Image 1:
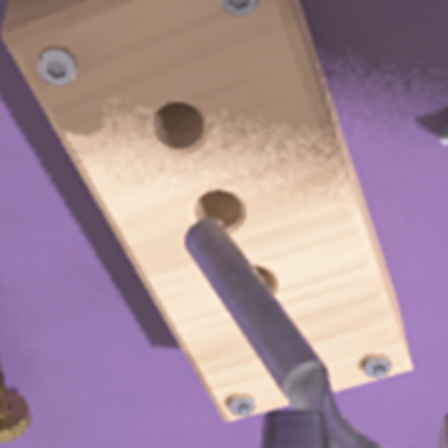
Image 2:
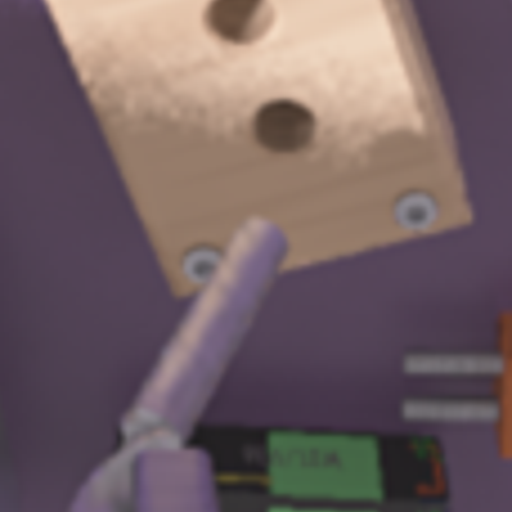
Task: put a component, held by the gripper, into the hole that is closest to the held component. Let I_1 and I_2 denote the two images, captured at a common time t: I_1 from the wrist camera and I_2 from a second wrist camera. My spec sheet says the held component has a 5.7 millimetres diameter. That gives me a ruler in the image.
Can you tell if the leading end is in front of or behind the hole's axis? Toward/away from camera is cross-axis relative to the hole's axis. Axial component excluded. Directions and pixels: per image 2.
in front
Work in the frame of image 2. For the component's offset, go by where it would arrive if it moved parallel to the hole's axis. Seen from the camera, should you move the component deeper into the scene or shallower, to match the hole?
Deeper
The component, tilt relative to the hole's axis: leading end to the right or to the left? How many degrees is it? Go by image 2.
21° right
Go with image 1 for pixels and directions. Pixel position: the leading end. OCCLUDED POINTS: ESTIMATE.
(202, 234)
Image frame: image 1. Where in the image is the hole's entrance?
(178, 128)
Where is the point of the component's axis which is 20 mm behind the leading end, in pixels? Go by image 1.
(268, 329)
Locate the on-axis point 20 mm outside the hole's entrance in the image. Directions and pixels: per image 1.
(178, 214)
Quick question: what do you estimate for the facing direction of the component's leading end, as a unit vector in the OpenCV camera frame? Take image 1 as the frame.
[-0.41, -0.68, 0.61]
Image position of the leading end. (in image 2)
(264, 238)
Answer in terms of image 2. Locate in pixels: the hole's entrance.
(284, 130)
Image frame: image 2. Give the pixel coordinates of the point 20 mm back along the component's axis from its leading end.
(191, 365)
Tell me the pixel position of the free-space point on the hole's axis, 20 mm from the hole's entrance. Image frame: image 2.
(291, 240)
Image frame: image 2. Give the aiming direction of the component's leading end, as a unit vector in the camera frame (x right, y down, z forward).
[0.41, -0.42, 0.81]
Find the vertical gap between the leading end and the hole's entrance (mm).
22
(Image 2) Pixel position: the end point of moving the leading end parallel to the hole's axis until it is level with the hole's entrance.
(259, 116)
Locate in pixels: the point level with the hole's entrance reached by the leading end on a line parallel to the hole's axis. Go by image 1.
(199, 139)
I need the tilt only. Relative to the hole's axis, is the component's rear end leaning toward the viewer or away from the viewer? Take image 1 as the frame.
toward
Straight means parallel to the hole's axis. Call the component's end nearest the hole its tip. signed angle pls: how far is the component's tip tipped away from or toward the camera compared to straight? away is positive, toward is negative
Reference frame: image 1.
+2°
